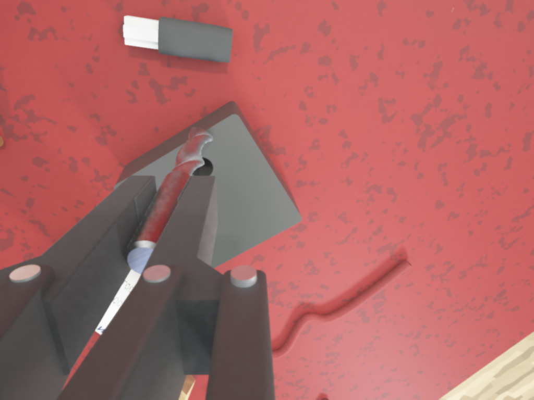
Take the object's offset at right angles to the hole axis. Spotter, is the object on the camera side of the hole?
Yes
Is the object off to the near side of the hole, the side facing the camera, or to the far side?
near
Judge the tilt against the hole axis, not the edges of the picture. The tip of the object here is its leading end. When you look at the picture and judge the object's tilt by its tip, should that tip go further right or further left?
The tip should go further left.
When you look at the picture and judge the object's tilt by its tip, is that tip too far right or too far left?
The tip is too far right.
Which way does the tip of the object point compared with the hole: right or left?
Right
